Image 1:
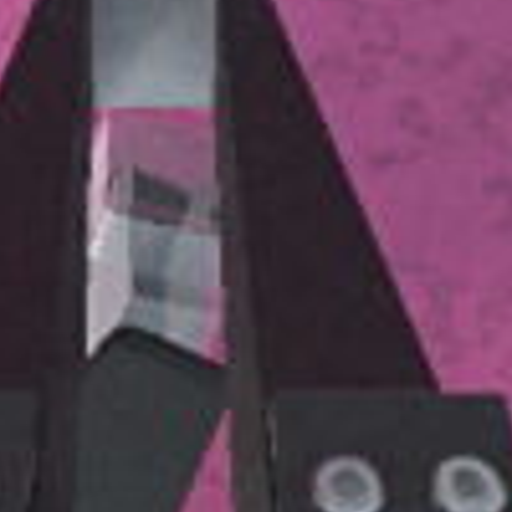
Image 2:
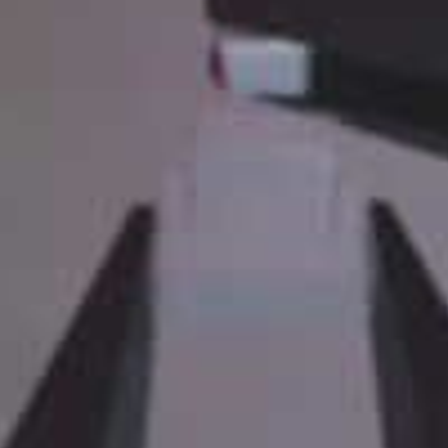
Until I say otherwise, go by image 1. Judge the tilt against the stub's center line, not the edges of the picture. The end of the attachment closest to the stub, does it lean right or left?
It leans right.
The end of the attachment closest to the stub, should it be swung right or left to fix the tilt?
It should be swung left.
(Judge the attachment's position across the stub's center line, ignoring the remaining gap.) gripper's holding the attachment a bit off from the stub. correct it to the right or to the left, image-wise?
to the left
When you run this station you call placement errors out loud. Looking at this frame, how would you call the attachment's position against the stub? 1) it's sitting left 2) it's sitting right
2
